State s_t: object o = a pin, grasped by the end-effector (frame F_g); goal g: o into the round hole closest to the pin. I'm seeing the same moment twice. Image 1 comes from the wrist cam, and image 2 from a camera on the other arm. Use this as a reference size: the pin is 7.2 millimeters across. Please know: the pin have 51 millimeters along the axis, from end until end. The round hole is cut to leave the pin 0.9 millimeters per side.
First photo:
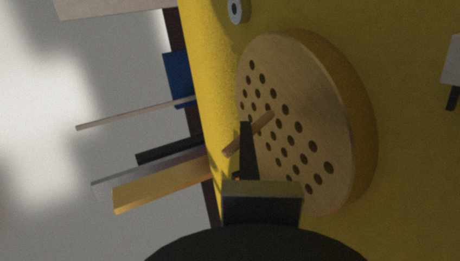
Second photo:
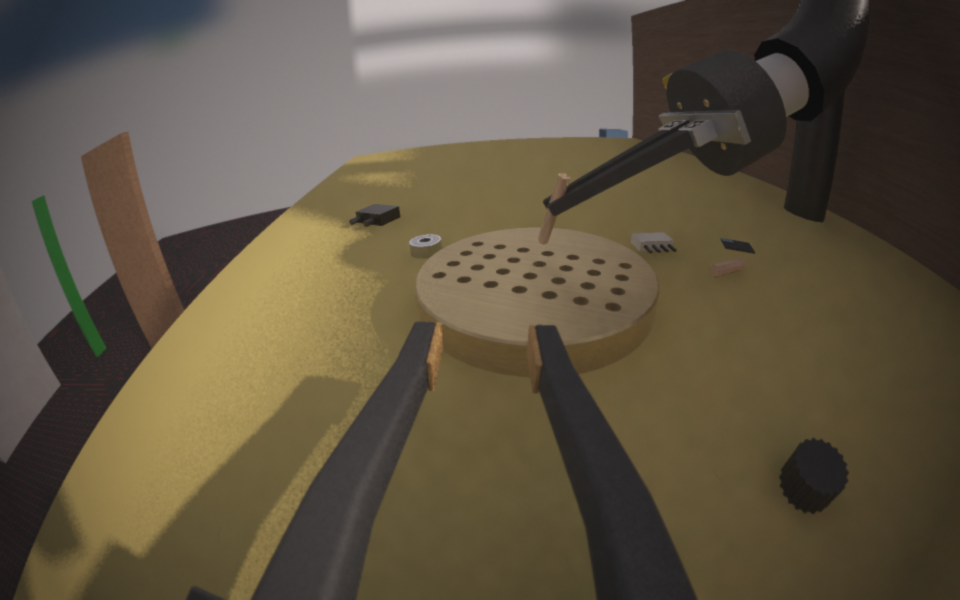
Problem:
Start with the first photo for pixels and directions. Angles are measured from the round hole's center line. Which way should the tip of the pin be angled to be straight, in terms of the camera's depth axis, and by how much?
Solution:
Toward the camera, 3°

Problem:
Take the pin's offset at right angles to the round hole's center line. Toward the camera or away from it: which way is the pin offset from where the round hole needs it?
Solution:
Away

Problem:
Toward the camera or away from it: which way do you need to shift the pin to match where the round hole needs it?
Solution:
Toward

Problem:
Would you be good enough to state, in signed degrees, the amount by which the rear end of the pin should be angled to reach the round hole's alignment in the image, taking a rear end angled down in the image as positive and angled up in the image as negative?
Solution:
-20°
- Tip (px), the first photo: (272, 112)
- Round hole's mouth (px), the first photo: (285, 109)
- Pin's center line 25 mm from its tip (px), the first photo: (250, 131)
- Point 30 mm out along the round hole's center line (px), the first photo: (251, 120)
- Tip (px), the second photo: (541, 243)
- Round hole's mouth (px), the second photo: (547, 253)
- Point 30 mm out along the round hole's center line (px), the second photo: (548, 211)
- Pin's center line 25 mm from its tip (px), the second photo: (552, 212)
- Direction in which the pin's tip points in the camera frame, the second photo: [-0.16, 0.68, 0.72]
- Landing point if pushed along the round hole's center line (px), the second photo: (541, 254)
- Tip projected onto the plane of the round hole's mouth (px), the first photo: (281, 109)
